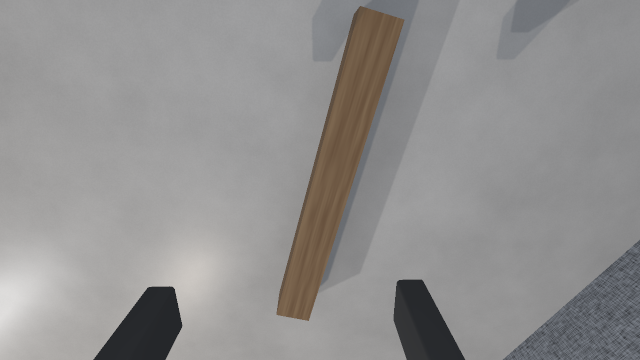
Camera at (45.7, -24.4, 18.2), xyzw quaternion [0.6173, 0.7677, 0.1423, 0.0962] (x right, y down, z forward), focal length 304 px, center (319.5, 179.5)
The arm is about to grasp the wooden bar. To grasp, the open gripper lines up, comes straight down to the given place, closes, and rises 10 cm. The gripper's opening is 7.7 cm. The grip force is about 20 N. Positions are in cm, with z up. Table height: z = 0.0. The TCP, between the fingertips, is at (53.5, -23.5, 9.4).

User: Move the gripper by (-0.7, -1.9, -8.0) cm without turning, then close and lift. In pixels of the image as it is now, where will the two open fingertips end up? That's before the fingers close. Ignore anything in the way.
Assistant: (203, 193) and (333, 190)

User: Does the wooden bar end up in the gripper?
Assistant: No
